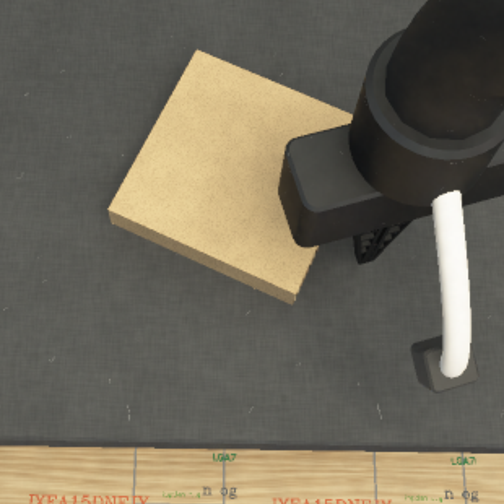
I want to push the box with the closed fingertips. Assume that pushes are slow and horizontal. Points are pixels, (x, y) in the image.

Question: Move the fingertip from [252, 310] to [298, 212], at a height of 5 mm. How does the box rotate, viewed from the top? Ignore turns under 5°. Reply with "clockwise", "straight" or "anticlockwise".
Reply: anticlockwise
